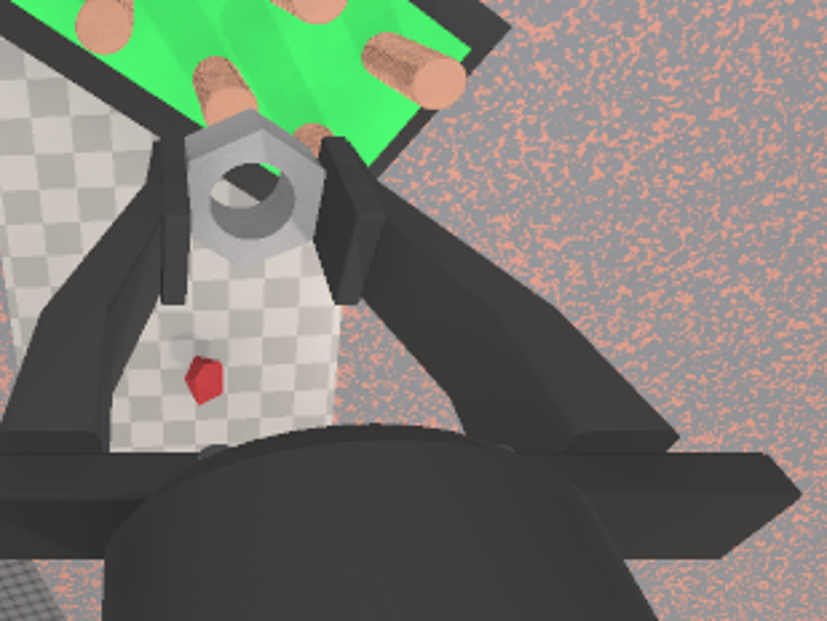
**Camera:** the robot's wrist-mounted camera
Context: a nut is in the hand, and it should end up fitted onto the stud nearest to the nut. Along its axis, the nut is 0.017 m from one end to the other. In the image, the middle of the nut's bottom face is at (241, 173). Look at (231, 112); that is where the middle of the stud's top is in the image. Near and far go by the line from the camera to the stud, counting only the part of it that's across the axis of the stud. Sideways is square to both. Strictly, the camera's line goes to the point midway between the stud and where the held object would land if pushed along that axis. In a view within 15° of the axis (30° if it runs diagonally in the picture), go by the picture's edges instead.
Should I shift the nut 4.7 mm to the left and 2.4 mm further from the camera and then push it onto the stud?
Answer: No. That move goes the wrong way. Shift the nut 4.7 mm to the right and 2.4 mm further from the camera. Then push it straight on.

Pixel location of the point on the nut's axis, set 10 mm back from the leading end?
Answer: (247, 189)

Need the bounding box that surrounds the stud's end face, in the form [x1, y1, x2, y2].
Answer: [205, 87, 257, 136]

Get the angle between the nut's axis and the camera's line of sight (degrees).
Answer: 25°

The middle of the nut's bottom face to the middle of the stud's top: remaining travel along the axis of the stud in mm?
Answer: Can't tell exactly from this far: probably 41 to 62 mm. A closer look would help.

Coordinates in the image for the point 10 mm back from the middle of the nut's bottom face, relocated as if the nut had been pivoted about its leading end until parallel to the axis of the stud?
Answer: (248, 189)

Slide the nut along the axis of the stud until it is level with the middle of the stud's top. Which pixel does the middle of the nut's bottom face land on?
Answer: (216, 111)

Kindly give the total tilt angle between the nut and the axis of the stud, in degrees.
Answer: 1°
